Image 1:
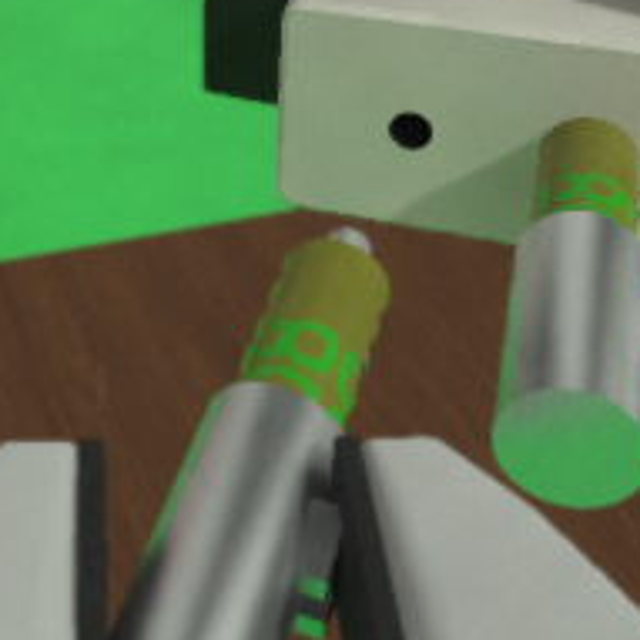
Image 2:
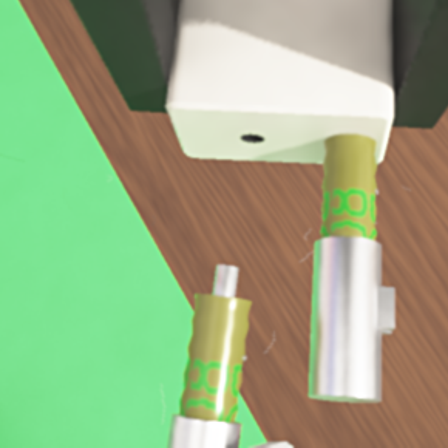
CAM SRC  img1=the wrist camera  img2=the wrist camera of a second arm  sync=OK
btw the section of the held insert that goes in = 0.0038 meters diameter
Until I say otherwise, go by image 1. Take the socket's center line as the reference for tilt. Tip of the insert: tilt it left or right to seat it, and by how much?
Left by 2.7°
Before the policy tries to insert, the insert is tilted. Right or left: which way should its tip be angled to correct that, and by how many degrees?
Left, 2.7 degrees
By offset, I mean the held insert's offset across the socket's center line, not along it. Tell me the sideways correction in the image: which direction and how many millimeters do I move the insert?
Right, 2.6 mm
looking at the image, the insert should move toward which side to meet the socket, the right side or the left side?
the right side
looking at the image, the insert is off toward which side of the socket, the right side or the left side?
the left side
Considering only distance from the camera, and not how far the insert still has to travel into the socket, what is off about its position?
It is too close to the camera
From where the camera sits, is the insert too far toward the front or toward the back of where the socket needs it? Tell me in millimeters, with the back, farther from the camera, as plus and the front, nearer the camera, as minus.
-0.9 mm
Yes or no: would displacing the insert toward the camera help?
No
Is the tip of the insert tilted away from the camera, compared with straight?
No
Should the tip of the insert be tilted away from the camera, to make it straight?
Yes
